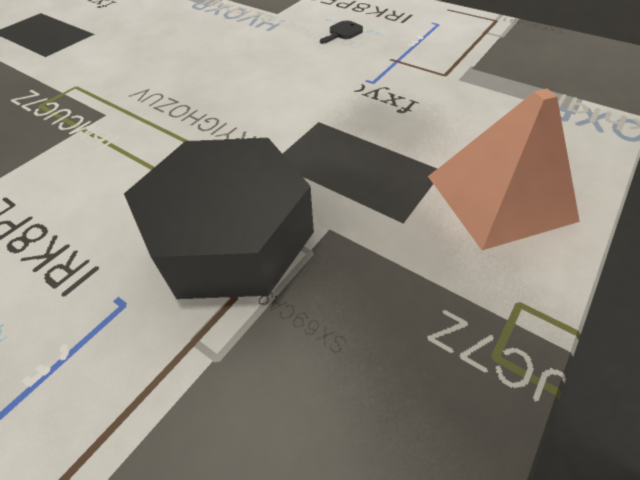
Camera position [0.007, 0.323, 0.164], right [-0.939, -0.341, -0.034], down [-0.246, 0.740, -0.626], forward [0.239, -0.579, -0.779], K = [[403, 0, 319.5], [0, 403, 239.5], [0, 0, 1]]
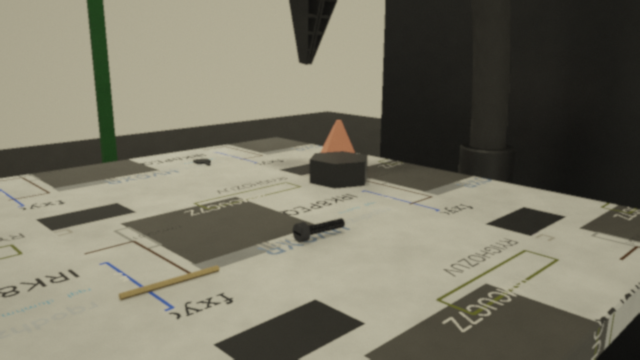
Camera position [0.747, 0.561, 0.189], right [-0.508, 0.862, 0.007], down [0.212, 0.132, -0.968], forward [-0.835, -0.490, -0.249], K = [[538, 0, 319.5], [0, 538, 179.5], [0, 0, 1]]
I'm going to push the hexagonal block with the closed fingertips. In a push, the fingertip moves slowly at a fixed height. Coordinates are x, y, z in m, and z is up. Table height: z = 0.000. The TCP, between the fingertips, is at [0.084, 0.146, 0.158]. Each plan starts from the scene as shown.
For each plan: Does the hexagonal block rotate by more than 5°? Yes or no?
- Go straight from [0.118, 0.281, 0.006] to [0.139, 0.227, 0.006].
Yes
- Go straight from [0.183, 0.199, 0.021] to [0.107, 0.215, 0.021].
No
